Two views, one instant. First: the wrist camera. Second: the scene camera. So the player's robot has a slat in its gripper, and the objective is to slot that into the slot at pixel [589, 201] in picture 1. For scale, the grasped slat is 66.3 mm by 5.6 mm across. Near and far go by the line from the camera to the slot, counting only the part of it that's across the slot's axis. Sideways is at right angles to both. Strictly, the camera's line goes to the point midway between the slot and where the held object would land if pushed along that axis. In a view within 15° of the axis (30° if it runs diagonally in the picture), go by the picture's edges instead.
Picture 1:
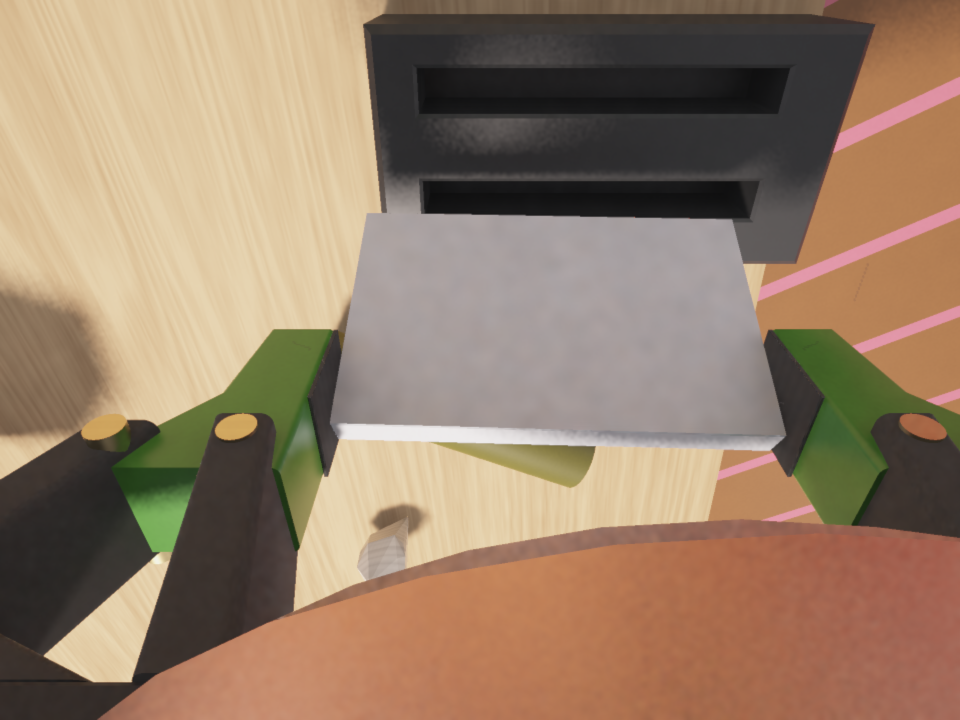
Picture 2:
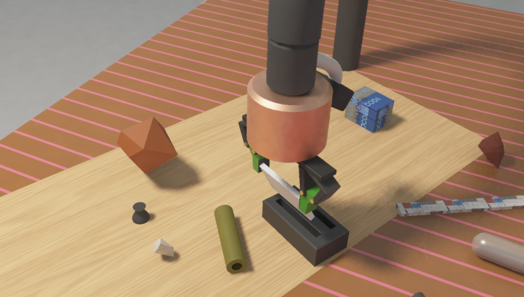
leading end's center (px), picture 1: (546, 226)
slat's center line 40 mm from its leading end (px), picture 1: (553, 423)
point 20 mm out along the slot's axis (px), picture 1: (607, 239)
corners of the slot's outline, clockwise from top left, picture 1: (422, 182), (761, 182), (751, 219), (424, 219)
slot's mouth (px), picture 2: (297, 216)
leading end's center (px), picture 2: (292, 201)
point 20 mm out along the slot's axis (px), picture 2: (299, 202)
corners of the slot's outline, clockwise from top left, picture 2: (275, 200), (280, 197), (321, 233), (316, 237)
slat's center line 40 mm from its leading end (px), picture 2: (281, 181)
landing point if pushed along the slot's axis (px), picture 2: (291, 211)
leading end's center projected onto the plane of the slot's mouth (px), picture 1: (540, 200)
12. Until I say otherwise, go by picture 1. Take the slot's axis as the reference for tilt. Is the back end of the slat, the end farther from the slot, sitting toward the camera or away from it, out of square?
Away from it
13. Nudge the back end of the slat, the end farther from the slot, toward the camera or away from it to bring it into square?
Toward the camera
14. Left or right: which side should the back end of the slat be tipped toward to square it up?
Right
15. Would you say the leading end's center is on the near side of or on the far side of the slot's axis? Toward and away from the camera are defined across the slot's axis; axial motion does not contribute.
near side
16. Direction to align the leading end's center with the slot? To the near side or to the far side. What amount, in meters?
far side, 0.0041 m
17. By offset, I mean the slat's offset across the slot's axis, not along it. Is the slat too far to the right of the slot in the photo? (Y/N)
N
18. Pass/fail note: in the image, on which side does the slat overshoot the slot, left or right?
Left
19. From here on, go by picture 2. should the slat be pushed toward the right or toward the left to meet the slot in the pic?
toward the right
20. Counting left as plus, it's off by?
7.0 mm
